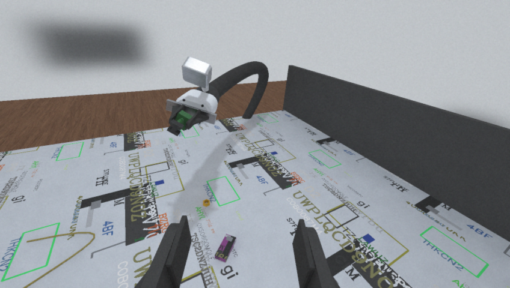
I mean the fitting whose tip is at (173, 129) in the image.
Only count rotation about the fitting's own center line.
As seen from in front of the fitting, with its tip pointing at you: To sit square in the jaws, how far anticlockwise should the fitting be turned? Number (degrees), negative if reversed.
15

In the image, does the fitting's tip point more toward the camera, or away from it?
toward

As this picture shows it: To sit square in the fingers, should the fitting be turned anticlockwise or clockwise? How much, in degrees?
15° anticlockwise
